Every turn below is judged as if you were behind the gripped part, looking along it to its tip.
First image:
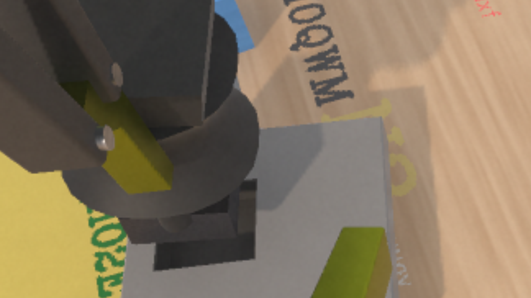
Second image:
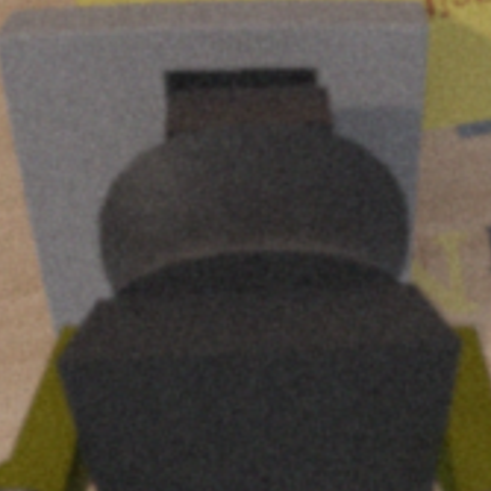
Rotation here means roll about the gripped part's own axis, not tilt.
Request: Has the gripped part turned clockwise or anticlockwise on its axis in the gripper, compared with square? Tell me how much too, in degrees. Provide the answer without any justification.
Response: Clockwise, 0.2°
